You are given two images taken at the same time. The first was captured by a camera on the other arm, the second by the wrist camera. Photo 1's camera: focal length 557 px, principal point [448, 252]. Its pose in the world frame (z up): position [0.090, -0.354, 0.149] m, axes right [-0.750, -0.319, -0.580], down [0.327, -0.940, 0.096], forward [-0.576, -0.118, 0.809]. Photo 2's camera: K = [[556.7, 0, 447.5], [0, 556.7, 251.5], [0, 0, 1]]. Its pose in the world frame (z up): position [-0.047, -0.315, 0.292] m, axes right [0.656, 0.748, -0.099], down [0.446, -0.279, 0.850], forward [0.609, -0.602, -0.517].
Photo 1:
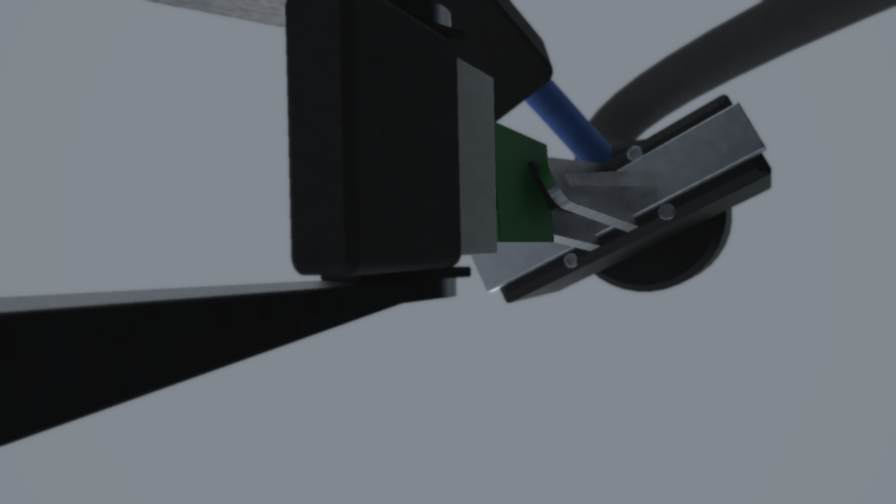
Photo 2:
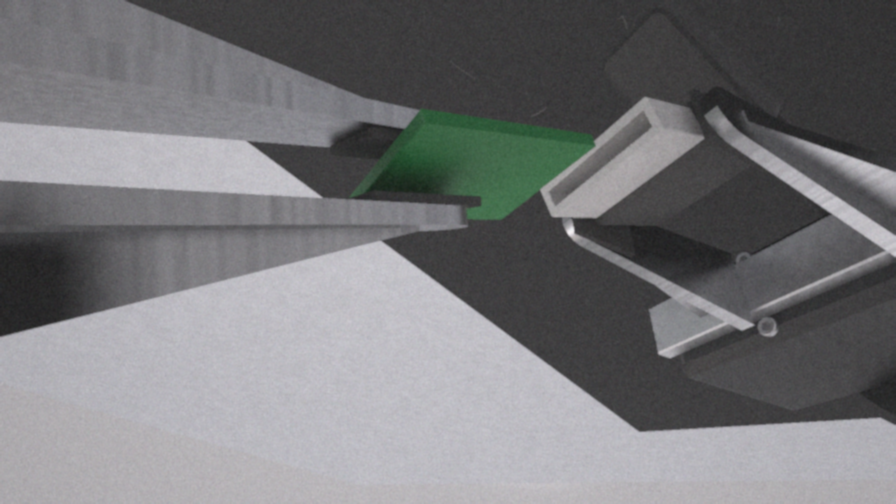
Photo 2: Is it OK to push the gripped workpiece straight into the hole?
No. Twist the gripped workpiece 3° counterclockwise, as seen from its tail end. Move the gripped workpiece 4.2 mm up in the image and 2.9 mm farther from the camera. Then guide it straight in.

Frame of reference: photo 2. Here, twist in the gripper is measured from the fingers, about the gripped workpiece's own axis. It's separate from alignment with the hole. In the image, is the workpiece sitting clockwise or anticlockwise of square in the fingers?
anticlockwise

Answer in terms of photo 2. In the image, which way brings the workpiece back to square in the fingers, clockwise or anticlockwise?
clockwise
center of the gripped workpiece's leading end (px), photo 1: [491, 181]
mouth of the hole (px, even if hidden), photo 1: [476, 167]
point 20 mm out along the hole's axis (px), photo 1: [522, 179]
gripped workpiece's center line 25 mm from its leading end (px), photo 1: [536, 191]
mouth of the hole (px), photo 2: [595, 161]
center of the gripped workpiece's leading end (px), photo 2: [543, 180]
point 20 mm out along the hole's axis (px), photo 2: [518, 152]
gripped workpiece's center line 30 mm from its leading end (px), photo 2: [390, 170]
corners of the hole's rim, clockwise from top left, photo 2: [548, 191], [642, 110], [651, 126], [554, 206]
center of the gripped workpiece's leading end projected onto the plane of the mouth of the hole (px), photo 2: [604, 185]
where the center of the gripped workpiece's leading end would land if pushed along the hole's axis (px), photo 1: [449, 172]
